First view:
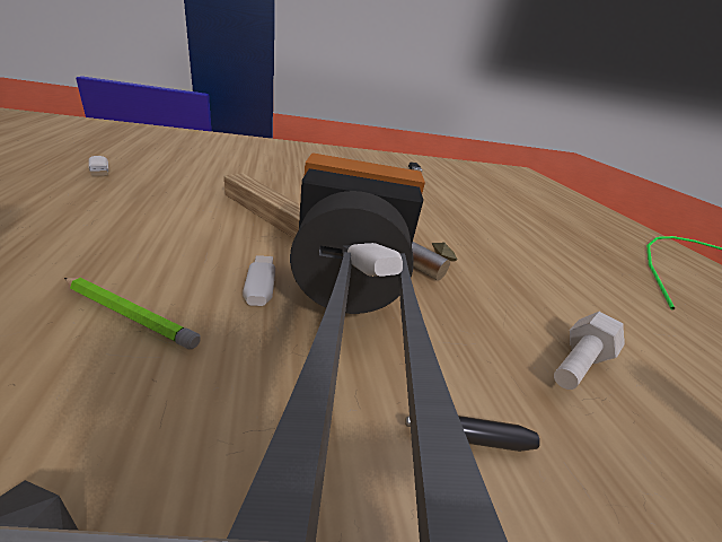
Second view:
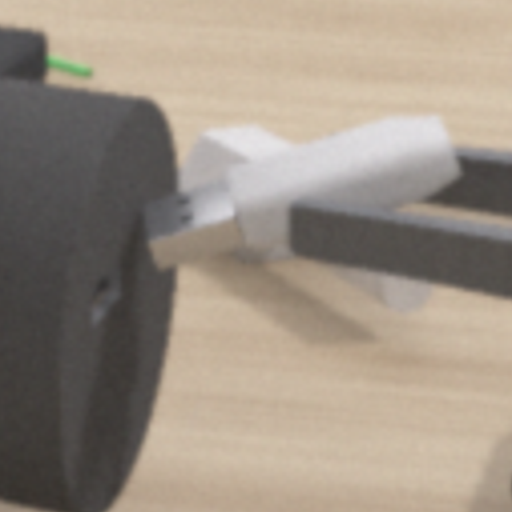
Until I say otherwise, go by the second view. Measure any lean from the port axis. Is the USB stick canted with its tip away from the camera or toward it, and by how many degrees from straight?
Tip toward the camera, 8°

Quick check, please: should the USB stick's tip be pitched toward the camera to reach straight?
No

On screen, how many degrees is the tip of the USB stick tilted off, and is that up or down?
27°, down

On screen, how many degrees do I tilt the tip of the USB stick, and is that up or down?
27°, up

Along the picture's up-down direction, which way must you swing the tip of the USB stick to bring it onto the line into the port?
Upward

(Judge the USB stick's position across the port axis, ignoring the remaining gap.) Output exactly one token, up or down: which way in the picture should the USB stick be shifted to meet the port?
down

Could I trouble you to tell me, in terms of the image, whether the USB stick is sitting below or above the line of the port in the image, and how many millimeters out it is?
Above, 8 mm

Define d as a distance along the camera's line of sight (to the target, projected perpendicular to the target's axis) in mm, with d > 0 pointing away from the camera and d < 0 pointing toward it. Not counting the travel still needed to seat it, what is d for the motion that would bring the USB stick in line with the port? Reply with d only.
-7

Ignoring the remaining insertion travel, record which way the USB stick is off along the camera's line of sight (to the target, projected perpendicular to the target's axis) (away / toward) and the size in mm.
Away, 7 mm

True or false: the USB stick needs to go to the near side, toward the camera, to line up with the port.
True
